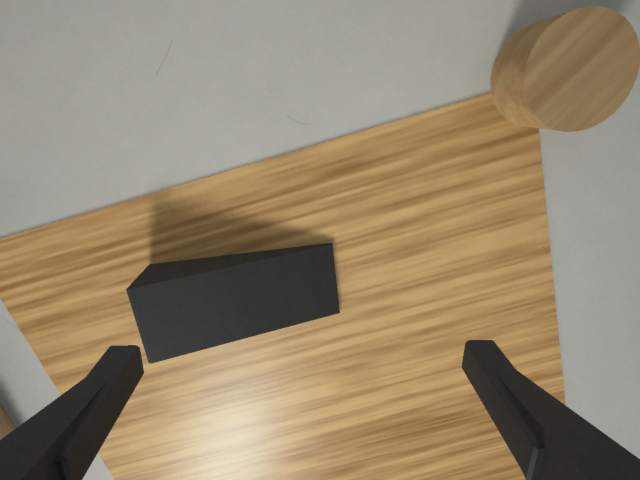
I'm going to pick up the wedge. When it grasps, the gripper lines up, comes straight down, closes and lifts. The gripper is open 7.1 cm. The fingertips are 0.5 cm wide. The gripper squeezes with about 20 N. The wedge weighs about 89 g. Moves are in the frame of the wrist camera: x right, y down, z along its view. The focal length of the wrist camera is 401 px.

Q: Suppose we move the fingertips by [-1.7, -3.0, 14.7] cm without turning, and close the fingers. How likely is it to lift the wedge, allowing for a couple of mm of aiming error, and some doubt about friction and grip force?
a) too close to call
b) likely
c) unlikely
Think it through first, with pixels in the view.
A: Open fingertips: [224, 233] and [345, 232]
Their height above the table: 0.4 cm
Way in: clear.
Between the pads: nothing. They close 0.6 cm to the side of it.
Answer: c
